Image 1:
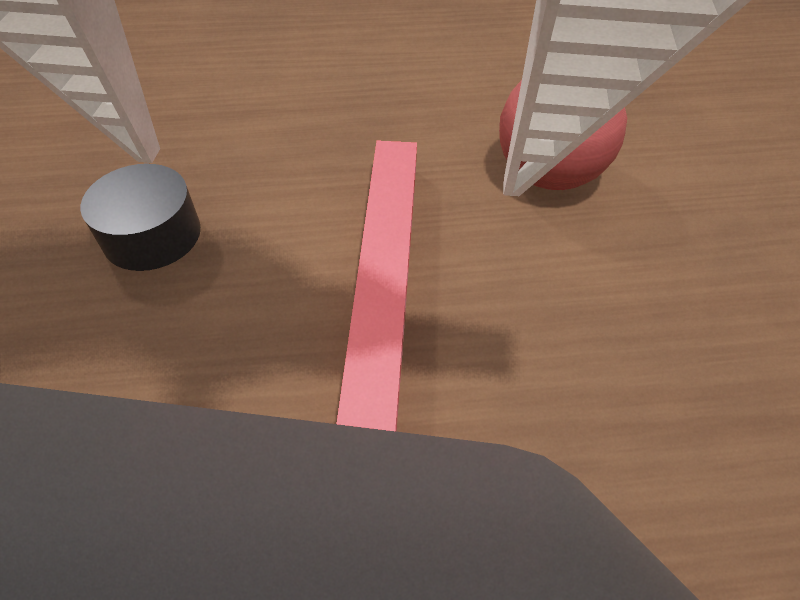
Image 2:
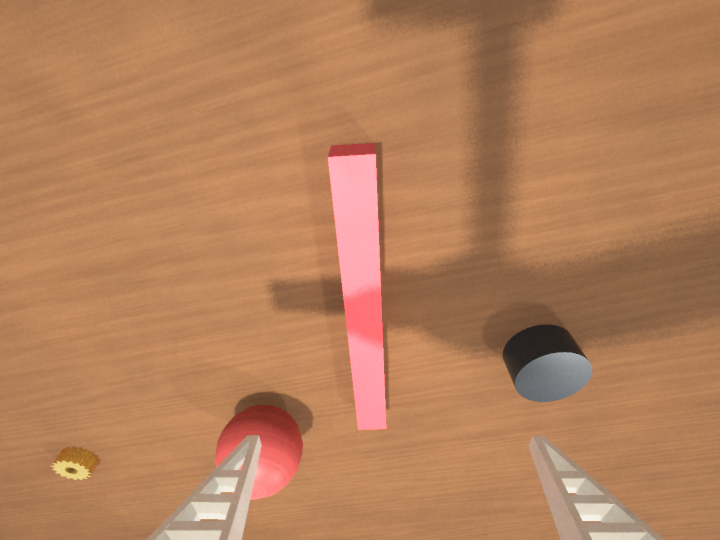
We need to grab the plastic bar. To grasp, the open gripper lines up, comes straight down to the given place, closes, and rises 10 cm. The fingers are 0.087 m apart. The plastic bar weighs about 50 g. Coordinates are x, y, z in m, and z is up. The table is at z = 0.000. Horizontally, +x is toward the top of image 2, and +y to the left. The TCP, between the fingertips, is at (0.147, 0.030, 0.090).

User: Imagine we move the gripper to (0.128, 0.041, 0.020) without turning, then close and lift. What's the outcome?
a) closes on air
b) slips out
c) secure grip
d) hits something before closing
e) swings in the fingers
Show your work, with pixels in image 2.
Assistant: Open fingertips: (277, 333) and (446, 333)
Their height above the table: 0.020 m
Way in: clear.
Between the pads: nothing. They close 0.003 m short of it.
Answer: a
